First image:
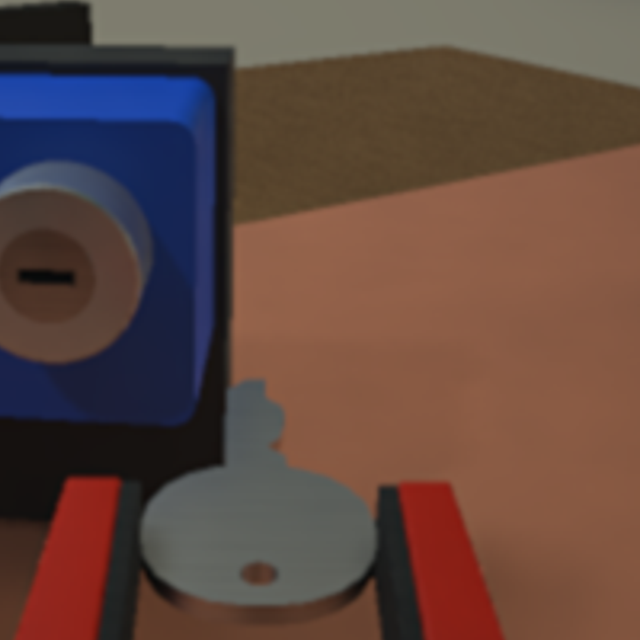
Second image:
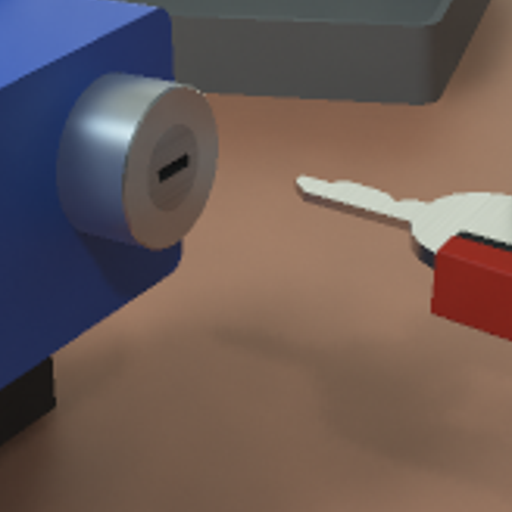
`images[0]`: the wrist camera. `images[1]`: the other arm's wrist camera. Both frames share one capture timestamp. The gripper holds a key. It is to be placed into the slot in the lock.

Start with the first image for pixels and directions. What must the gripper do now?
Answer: Tilt the key's rear end 5 deg to the left and 4 deg toward the viewer, pivoting on its tip. Move the key 31.3 mm to the left and 3.3 mm toward the viewer. Then guide it straight in.
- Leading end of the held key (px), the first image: (255, 384)
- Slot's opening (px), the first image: (46, 276)
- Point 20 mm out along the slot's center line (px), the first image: (12, 331)
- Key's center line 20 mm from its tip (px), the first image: (257, 468)
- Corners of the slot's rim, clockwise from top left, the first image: (16, 268), (74, 270), (75, 285), (17, 283)
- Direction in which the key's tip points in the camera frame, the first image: [0.06, -0.37, 0.93]
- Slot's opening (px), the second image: (173, 168)
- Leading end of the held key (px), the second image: (298, 182)
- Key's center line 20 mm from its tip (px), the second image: (412, 215)
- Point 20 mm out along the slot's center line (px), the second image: (287, 192)
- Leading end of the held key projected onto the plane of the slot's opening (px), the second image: (275, 178)
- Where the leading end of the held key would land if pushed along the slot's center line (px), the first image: (257, 371)
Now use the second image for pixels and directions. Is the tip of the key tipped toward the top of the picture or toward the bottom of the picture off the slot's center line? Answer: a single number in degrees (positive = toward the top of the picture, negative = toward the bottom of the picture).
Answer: +4
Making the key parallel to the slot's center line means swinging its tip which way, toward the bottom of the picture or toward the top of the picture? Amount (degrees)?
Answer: 4 deg down
